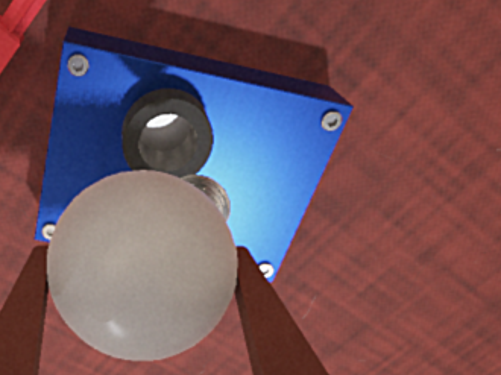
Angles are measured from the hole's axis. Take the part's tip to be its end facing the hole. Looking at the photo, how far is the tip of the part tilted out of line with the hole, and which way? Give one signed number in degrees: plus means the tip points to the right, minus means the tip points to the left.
21°
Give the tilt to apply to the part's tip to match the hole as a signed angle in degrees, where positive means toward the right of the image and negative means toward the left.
-21°
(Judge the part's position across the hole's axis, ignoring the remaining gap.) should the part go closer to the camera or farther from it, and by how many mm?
closer to the camera, 2.8 mm
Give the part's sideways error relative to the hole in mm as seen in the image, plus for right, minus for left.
+4.0 mm
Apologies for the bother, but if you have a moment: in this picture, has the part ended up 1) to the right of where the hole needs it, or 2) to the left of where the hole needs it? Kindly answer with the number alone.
1
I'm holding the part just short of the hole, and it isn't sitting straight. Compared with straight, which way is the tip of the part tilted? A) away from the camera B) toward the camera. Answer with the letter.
A
